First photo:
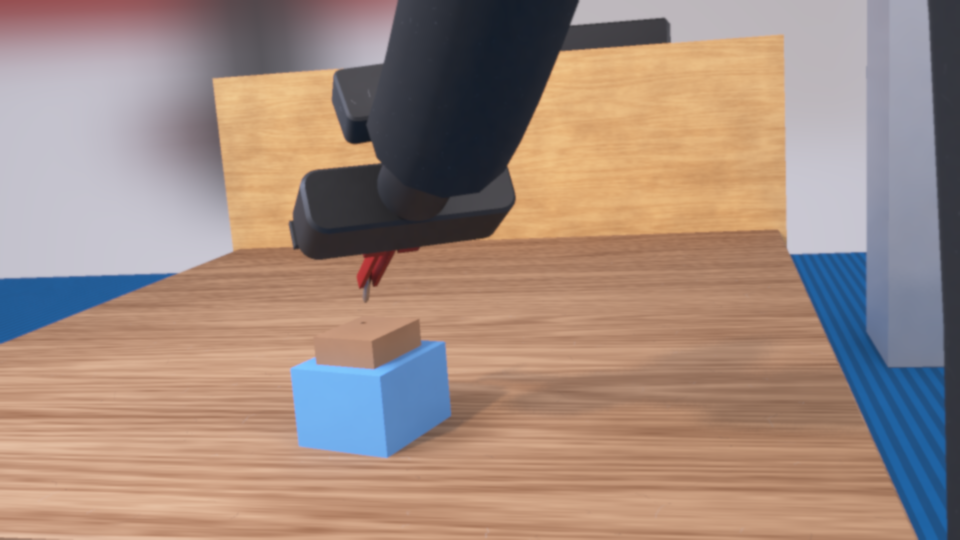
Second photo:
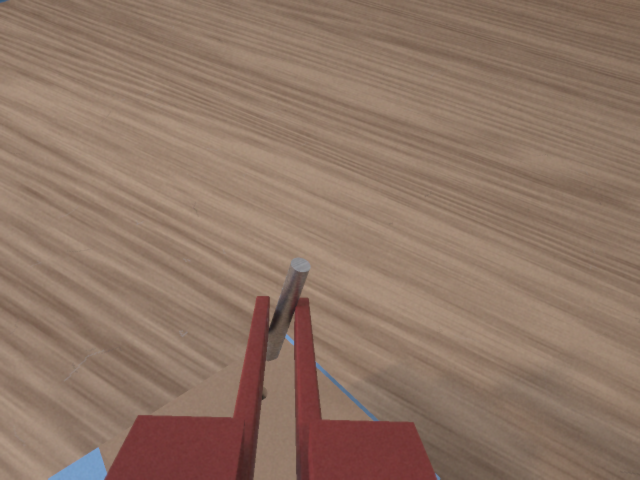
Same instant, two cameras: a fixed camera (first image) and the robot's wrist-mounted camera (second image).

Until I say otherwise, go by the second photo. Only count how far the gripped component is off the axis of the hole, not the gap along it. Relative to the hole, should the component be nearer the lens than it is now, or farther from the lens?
Nearer
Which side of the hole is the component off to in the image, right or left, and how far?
Right, 2.4 mm
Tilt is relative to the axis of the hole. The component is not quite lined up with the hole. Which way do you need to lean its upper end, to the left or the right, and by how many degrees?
To the left, 11°
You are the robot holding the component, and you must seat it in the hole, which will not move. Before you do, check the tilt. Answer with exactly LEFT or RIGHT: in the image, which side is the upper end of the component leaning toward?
RIGHT
